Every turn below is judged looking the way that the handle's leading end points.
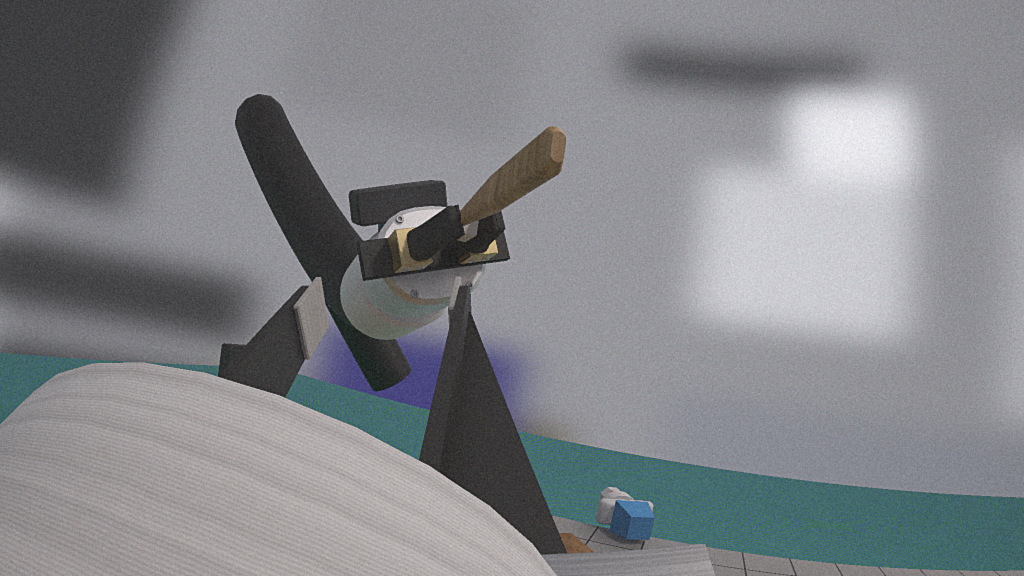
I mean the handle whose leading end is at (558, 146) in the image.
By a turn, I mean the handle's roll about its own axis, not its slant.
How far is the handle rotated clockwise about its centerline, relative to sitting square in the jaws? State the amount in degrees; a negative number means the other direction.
-19
